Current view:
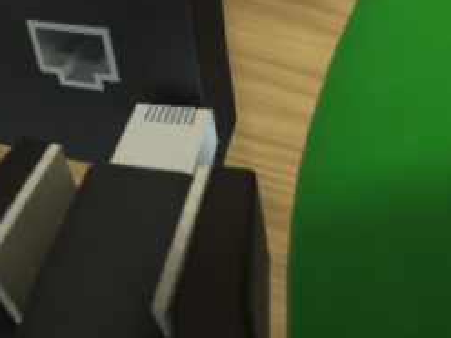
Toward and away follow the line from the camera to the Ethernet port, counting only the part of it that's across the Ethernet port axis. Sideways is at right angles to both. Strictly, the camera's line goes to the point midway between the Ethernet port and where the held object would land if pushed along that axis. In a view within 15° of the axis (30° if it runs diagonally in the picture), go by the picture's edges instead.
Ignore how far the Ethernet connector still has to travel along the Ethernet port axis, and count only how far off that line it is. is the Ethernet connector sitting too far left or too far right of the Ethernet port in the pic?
too far right
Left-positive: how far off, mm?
-19.4 mm
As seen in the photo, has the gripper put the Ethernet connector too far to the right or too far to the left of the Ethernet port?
It has put it too far to the right.
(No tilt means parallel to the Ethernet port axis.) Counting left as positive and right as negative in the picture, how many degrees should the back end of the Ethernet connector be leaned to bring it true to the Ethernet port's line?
2°
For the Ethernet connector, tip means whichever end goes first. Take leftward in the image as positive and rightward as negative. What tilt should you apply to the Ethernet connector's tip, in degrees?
-2°
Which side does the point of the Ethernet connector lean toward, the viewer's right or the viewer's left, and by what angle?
The viewer's left, 2°
